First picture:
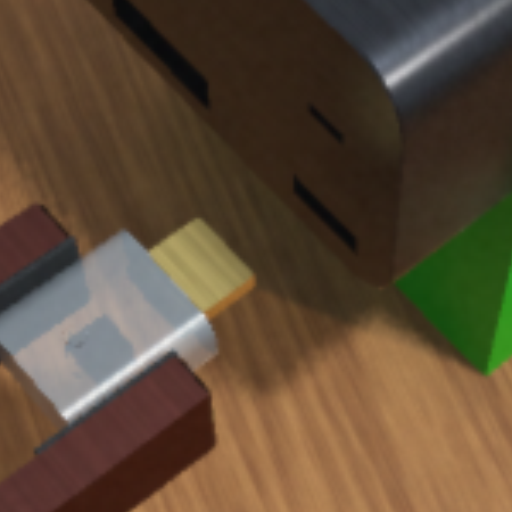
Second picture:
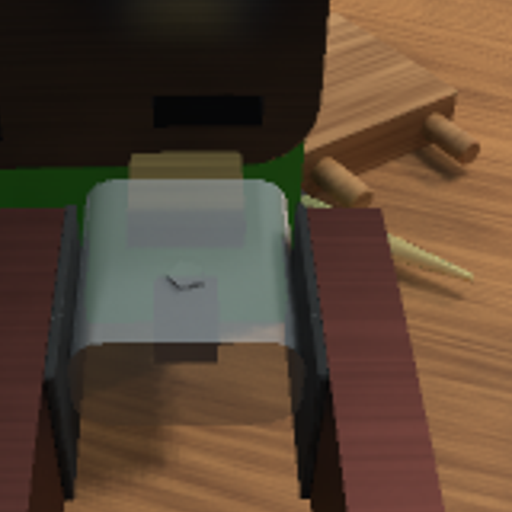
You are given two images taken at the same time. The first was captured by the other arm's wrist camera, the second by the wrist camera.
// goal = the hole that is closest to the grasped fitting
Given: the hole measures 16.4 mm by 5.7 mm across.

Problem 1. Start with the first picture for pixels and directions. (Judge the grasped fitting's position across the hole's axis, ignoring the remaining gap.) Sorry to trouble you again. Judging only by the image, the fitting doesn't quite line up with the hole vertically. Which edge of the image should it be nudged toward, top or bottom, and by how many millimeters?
Bottom, 5 mm

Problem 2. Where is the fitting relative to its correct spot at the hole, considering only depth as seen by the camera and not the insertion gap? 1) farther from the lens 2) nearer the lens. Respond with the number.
2
